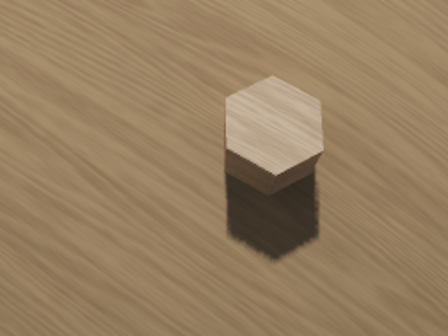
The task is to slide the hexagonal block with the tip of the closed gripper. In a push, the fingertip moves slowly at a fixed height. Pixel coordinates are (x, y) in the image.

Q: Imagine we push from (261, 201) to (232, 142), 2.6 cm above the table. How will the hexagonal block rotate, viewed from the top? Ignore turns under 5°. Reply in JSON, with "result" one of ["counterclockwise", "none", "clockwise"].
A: {"result": "clockwise"}
